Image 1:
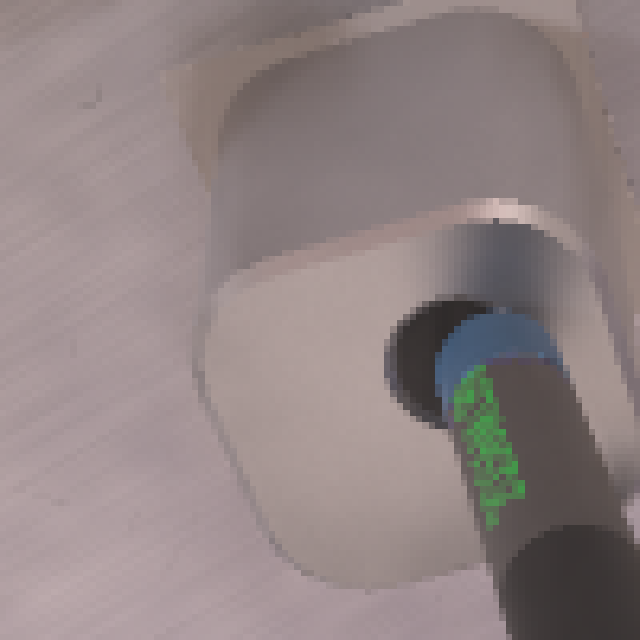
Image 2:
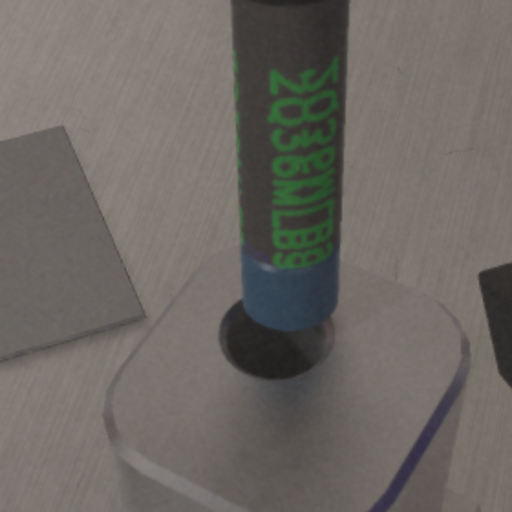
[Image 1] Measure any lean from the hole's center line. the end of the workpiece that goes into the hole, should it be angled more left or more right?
right
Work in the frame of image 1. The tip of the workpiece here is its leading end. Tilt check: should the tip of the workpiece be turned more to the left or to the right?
right
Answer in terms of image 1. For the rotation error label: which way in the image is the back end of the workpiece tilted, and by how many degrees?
Right, 6°
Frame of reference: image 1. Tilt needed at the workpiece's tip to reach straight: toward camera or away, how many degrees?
Toward, 6°
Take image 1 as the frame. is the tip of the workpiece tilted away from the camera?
yes
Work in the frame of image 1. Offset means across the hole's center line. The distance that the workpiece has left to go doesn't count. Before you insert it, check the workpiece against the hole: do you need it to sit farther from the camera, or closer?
Farther
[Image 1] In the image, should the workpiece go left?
Yes
